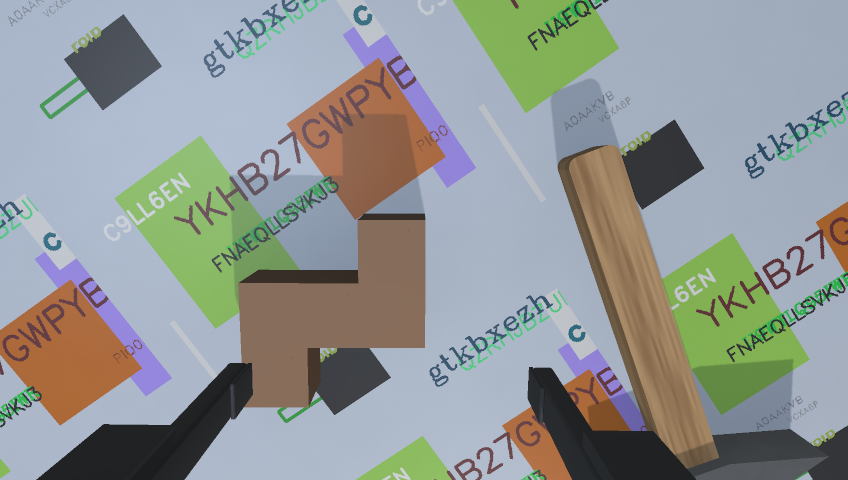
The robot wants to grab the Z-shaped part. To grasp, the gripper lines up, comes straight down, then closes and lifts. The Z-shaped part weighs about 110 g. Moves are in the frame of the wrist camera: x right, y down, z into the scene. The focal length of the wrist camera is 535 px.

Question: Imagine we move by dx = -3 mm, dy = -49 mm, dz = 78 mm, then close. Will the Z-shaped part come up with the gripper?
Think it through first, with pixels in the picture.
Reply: Open fingertips: (299, 231) and (489, 235)
Their height above the table: 14 mm
Way in: clear.
The fingers overlap it by 16 mm from their tips.
Width at the pads: 29 mm
Once gripped, the pads press on it head-on.
Weight: about 110 g
Center of mass: (337, 306), 45 mm horizontally from the middle of where it's gripped
The pads can hold that.
Answer: Yes
